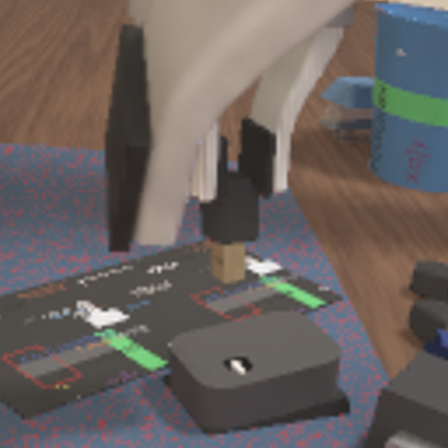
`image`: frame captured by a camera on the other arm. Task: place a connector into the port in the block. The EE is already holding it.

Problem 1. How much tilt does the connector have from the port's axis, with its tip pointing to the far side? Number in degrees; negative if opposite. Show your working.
If it were straight, the connector would be seen about 63° from end-on
It's seen about 72° from end-on
Its rear end leans 72 - 63 = 9° to the far side, so its tip points to the near side
So: -9
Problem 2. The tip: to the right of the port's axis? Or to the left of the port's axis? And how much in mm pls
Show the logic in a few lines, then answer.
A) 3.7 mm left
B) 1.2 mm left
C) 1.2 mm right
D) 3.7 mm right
Tip at [229, 277], port at [238, 364]
Gap along the axis ≈ 29.1 mm
Pushed straight in, it lands at [226, 365]
Its miss has a component of 12.4 px left
Scale that way ≈ 3.37 px/mm
Offset = 12.4 / 3.37 = 3.7 mm
So: A
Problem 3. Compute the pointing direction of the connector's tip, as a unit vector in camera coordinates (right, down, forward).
[0.06, 0.95, 0.30]
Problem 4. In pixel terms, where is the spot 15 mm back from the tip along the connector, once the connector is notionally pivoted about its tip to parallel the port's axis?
[230, 228]
